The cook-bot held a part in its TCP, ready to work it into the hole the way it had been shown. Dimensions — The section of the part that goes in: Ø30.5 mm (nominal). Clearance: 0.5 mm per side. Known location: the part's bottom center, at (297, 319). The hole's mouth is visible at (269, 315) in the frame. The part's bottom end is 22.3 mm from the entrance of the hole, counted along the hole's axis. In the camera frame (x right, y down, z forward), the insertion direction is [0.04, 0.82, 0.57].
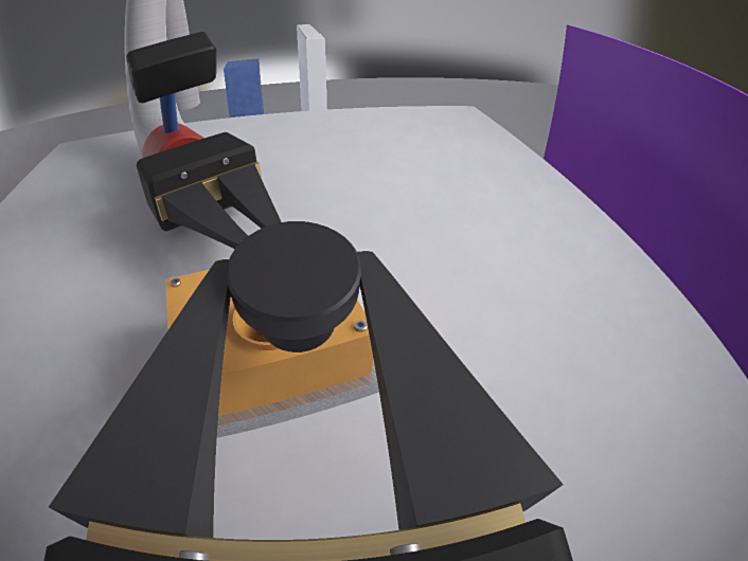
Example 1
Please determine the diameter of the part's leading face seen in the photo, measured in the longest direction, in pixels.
76 px

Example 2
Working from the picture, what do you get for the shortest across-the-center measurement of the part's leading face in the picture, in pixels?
62 px

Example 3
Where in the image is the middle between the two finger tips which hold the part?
(294, 260)

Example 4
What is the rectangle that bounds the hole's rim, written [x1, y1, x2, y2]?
[235, 291, 303, 342]

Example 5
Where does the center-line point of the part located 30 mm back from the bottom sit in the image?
(293, 265)

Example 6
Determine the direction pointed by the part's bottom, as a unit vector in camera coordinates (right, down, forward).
[0.02, 0.75, 0.66]

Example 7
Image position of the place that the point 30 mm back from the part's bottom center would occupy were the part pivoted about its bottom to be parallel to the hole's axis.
(291, 257)

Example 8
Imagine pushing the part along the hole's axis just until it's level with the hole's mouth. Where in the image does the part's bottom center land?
(301, 354)

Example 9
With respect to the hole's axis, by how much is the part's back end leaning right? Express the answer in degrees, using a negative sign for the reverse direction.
0

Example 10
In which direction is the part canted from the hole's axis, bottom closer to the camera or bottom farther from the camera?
Farther

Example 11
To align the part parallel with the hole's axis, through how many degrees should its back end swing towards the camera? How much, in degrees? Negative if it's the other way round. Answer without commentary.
-7

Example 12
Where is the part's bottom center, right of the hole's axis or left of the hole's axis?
Right

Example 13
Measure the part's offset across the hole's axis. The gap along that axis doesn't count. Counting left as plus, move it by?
11.1 mm

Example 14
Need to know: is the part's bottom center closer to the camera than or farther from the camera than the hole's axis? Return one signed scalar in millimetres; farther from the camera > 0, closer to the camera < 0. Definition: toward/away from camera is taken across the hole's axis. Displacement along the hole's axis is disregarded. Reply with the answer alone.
-24.5

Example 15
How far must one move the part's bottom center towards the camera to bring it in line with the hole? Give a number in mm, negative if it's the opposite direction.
-24.5
